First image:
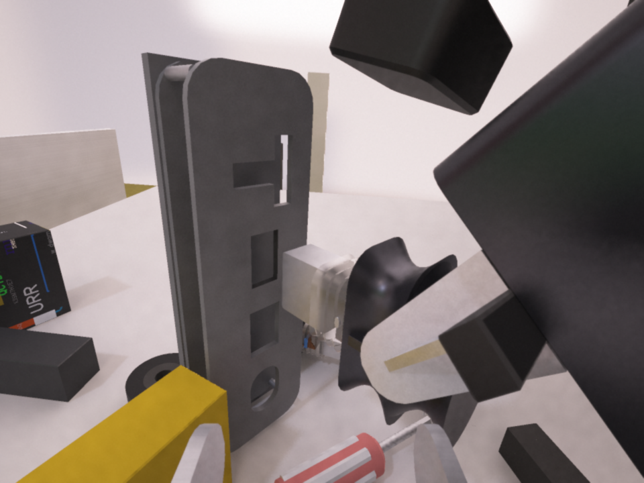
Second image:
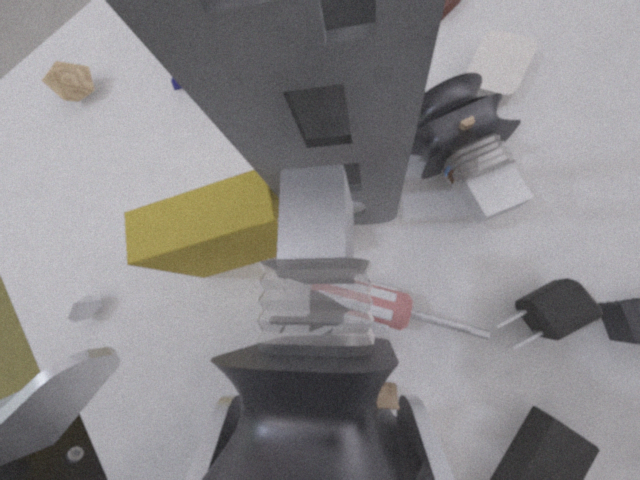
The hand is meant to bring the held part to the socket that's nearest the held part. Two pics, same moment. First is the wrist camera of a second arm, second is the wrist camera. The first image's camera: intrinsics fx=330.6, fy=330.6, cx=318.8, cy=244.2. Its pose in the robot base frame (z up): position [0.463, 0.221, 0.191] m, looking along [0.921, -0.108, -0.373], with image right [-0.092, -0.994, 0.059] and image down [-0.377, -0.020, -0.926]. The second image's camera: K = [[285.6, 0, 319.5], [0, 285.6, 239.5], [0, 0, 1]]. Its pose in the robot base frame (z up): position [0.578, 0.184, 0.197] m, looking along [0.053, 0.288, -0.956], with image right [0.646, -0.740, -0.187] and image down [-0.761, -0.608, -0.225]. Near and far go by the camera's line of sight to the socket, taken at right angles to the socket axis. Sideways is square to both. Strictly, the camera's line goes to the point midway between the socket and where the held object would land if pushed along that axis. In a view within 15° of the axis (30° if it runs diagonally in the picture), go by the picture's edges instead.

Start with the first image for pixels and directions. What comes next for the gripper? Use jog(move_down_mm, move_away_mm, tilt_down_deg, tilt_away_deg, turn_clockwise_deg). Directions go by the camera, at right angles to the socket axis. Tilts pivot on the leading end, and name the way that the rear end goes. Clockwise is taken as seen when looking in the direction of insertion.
jog(0.0, 0.0, 0, 0, 0)
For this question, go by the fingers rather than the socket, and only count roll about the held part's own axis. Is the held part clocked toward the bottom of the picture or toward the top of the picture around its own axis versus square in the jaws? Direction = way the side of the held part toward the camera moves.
down
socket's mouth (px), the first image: (265, 259)
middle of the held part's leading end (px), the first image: (294, 274)
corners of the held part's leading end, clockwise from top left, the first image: (282, 252), (308, 244), (305, 294), (281, 305)
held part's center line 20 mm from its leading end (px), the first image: (328, 292)
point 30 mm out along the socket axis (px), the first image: (308, 281)
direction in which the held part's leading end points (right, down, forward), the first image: [-0.72, -0.30, 0.63]
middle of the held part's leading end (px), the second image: (322, 188)
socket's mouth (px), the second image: (322, 121)
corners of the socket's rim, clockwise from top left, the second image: (282, 92), (343, 83), (352, 143), (306, 148)
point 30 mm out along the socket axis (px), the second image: (322, 217)
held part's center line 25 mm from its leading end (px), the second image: (321, 277)
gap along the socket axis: 21 mm
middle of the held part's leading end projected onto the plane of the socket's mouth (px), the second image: (322, 121)
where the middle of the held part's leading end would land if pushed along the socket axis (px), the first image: (264, 259)
